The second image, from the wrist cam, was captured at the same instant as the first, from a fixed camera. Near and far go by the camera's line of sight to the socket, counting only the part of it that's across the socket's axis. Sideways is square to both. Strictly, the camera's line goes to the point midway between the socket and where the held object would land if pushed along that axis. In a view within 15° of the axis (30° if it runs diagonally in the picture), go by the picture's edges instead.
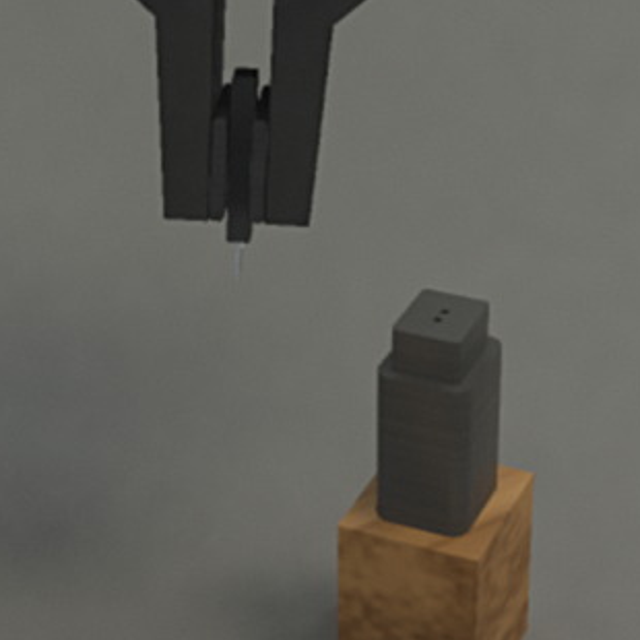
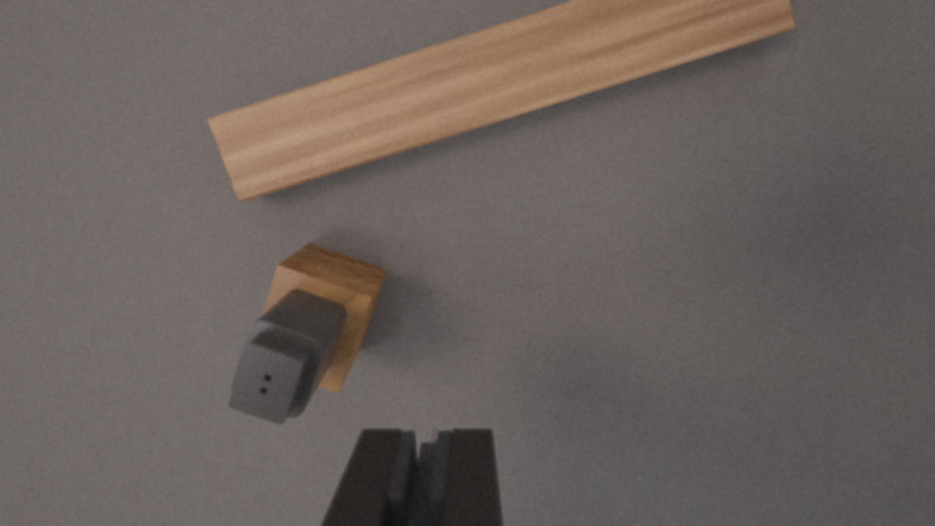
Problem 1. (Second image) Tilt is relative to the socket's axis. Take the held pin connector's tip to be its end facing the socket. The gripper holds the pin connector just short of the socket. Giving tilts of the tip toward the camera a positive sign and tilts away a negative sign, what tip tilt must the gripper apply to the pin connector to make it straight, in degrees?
-9°
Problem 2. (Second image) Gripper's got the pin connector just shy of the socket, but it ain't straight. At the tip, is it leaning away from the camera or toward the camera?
Toward
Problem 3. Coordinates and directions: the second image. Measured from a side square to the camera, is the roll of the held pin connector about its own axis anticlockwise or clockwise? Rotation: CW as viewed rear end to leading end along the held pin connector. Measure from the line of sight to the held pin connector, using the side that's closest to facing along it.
Anticlockwise
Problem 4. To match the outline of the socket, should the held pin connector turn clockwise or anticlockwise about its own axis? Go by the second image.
Clockwise
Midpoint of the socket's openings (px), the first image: (441, 315)
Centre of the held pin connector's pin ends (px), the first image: (238, 274)
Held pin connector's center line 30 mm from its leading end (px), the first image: (245, 76)
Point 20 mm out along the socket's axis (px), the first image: (443, 188)
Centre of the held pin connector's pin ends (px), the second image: (435, 435)
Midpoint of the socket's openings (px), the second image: (265, 384)
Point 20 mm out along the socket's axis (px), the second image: (222, 439)
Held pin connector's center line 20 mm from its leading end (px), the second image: (424, 517)
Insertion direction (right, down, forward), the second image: [0.00, -0.20, 0.98]
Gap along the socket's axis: 0 mm
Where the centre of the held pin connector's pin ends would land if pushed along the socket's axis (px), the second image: (435, 434)
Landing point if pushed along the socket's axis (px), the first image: (238, 277)
